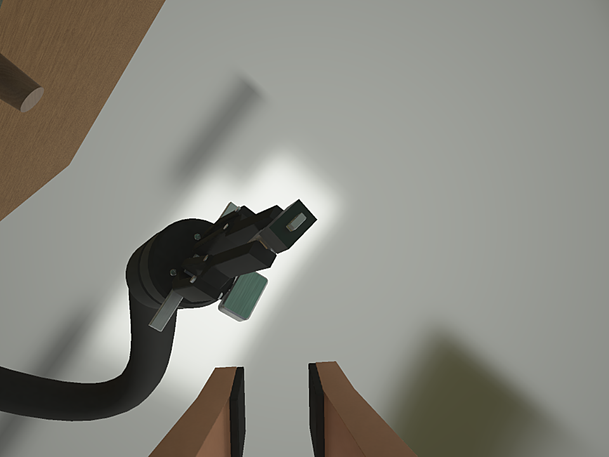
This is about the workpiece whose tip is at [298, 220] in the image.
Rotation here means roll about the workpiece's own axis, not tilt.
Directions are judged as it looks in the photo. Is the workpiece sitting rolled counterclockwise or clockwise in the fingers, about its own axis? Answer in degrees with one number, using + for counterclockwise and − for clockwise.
-15

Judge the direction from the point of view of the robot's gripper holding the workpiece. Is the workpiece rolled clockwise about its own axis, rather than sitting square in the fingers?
No

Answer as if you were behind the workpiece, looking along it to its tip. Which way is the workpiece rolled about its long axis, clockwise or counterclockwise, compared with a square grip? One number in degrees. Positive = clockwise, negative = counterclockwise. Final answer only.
-15

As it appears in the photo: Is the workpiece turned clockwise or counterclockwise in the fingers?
Clockwise
